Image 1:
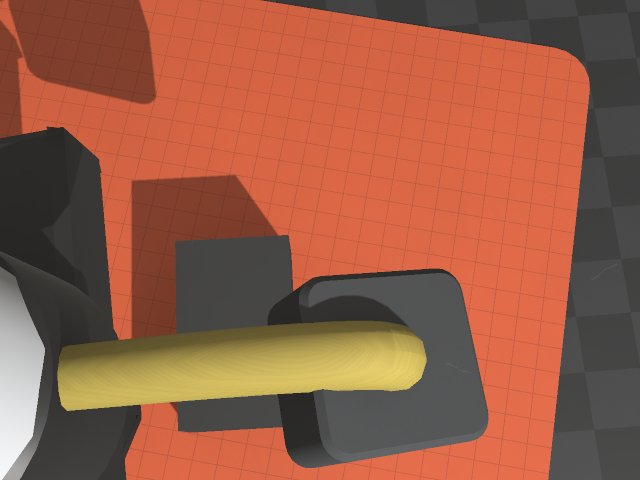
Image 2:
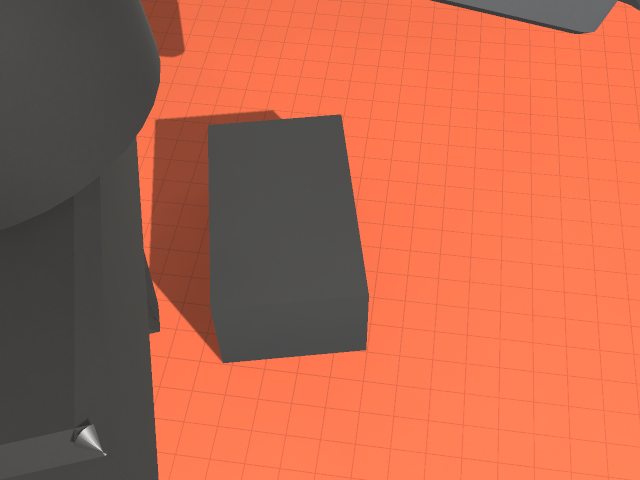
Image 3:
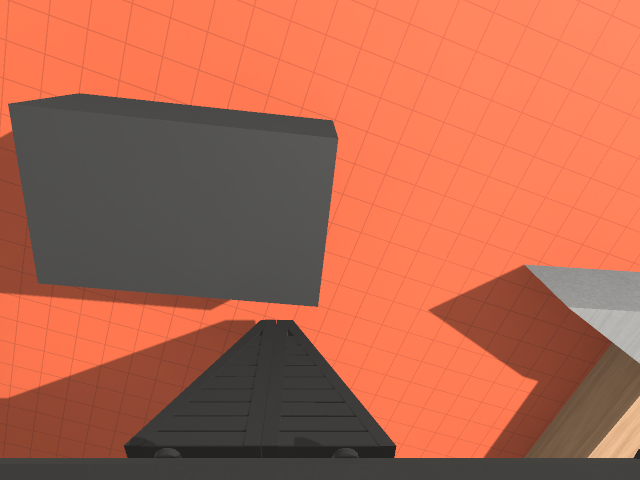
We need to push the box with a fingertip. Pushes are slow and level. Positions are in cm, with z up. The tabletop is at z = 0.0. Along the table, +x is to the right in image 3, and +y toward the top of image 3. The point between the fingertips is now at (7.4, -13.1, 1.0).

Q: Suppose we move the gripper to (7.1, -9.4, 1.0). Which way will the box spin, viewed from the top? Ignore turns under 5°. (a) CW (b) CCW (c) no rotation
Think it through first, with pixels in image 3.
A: The push goes from (277, 342) to (263, 229).
In image 3, it goes mostly up.
The center of mass is at (194, 196). Projected to the push's height, it's at (199, 191).
The push's line passes right of the center of mass.
Pushing up, right of the center of mass, turns it counterclockwise.
Answer: b

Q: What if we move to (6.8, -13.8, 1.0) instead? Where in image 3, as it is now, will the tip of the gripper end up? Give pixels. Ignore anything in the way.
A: (259, 359)

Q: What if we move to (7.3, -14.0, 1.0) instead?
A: (275, 364)
